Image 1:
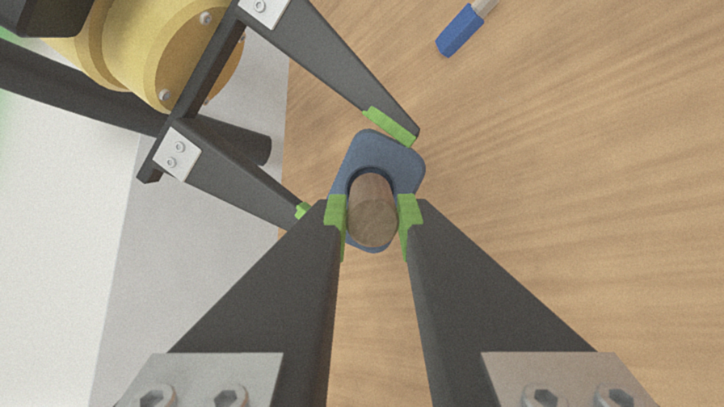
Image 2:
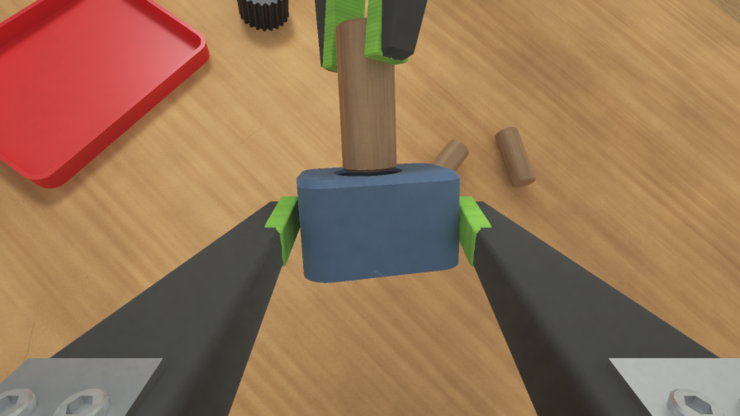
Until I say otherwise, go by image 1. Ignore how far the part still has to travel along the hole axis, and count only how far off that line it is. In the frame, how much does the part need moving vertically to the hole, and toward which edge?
1 mm, toward the top edge
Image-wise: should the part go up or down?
Up
